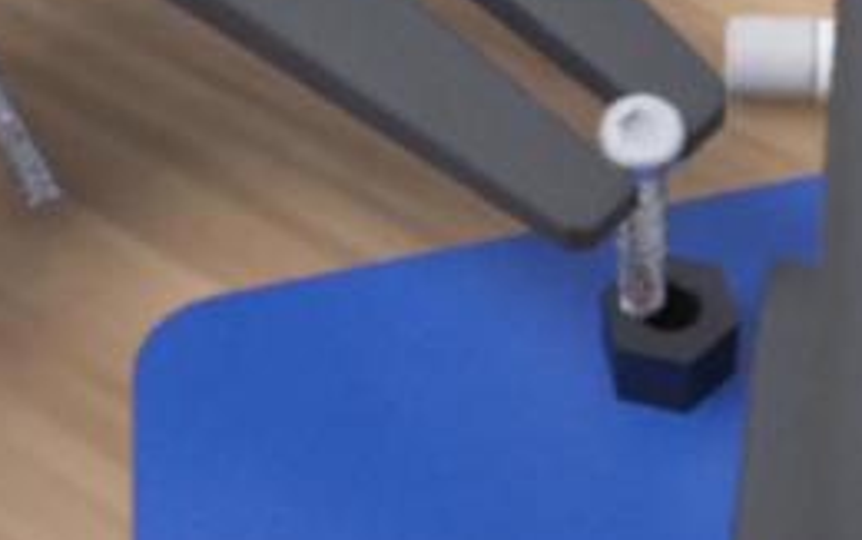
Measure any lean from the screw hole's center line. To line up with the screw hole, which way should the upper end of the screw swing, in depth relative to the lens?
Away from the lens

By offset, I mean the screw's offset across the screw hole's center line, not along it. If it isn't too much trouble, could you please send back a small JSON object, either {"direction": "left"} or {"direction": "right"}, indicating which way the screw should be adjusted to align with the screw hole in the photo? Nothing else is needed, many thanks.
{"direction": "right"}

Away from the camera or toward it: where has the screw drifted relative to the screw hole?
Toward it

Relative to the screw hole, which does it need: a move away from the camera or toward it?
away

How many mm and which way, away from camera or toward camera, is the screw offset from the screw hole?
3.2 mm toward the camera.
